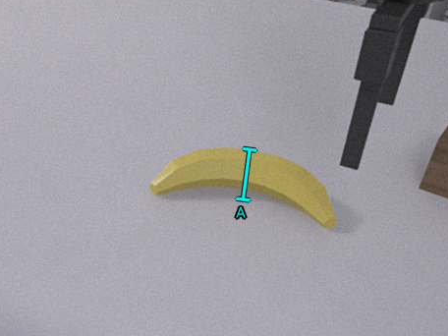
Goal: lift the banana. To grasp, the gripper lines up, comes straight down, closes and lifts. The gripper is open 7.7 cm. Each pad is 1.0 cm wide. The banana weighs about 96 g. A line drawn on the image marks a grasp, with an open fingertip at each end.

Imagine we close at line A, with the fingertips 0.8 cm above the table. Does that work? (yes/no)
yes
